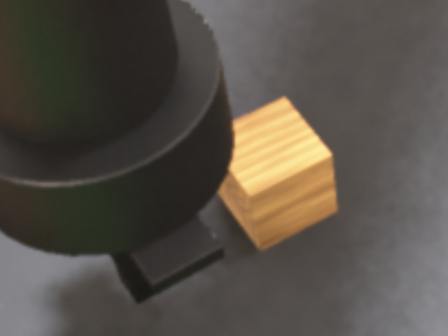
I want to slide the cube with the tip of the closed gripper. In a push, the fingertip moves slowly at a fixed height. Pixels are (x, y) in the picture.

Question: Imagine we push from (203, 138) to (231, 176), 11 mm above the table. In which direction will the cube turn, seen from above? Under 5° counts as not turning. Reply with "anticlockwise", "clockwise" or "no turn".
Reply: anticlockwise

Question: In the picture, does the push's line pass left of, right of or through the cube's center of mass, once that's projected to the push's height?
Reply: Left of it

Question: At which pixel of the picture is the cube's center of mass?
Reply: (272, 174)
